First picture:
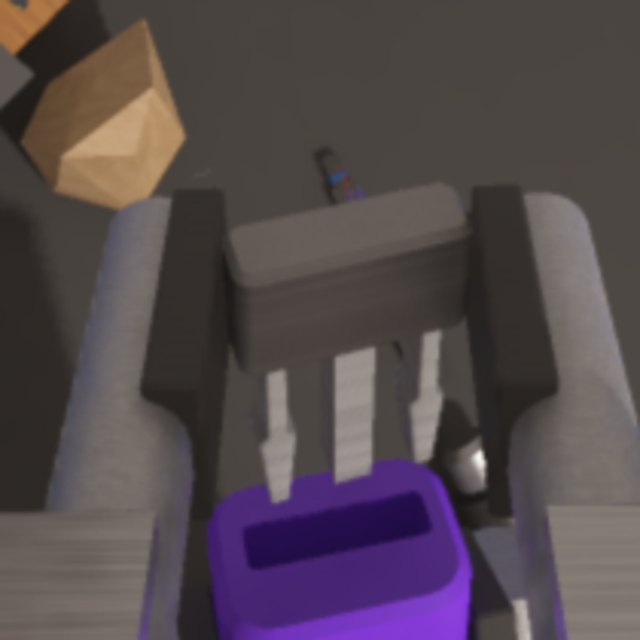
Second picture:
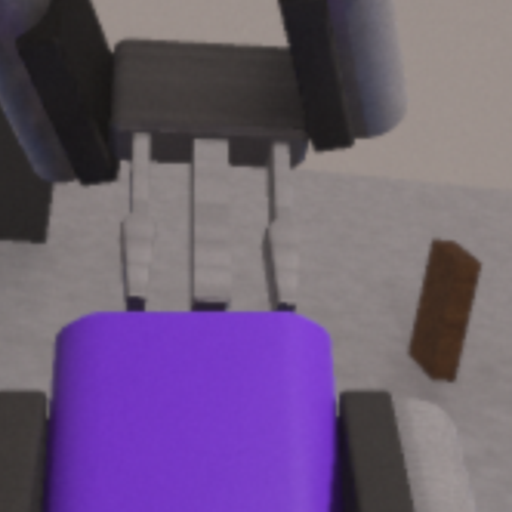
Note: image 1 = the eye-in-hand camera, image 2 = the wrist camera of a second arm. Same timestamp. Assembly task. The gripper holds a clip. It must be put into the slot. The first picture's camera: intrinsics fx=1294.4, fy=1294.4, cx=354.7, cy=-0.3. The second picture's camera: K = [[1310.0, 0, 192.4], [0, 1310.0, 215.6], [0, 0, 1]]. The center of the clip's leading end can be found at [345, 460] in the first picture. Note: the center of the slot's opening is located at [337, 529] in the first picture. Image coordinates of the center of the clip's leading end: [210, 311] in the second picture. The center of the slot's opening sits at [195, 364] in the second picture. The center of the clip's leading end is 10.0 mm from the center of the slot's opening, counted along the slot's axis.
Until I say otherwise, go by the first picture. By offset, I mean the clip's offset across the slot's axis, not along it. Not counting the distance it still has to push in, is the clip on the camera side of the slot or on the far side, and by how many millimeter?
On the far side, 3.3 mm.

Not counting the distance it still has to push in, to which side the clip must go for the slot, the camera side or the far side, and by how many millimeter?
To the camera side, 3.3 mm.

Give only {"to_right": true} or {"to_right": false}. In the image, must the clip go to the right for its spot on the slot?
{"to_right": false}

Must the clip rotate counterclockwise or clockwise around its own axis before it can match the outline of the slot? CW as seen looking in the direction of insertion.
Clockwise

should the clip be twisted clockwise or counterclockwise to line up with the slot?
clockwise

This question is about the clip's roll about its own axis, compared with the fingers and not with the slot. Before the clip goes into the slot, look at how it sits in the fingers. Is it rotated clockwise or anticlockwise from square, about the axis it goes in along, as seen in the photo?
It's rotated anticlockwise from square.

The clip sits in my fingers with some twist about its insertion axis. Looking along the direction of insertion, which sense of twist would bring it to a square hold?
Clockwise

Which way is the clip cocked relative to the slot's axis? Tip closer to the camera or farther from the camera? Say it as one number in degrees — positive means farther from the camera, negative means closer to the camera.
+4

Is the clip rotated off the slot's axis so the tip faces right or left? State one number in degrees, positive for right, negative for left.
-1

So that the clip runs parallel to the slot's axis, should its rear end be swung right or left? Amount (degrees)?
1° left
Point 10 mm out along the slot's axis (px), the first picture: [336, 480]
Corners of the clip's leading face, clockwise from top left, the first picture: [258, 461], [414, 419], [431, 458], [271, 503]
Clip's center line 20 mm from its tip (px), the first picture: [346, 362]
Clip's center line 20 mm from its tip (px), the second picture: [209, 188]
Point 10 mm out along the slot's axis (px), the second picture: [195, 299]
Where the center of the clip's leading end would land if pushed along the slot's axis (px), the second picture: [210, 376]
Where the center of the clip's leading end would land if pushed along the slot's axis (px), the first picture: [346, 508]
